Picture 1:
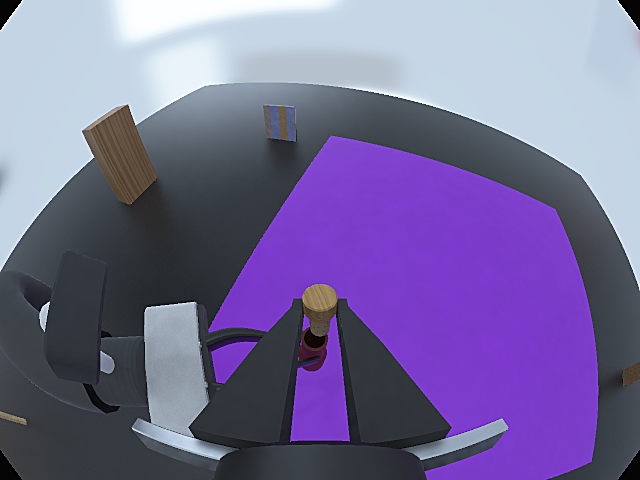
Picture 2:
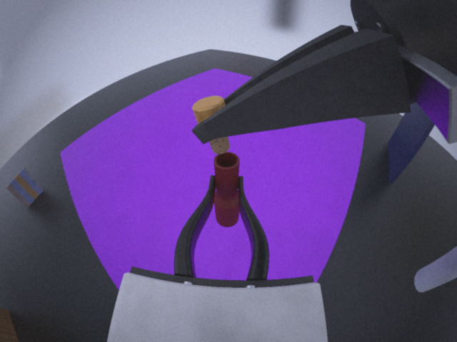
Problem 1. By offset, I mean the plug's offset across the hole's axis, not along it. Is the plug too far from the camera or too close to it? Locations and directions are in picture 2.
Too far from the camera, by 5.4 mm.
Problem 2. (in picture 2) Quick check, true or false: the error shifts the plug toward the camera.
False
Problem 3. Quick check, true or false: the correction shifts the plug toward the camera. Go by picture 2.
True
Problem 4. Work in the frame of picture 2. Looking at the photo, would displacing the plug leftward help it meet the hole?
No
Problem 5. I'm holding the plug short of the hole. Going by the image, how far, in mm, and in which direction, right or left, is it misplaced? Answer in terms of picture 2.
4.1 mm, left
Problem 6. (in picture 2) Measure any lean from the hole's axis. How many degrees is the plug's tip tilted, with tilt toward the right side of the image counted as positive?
12°
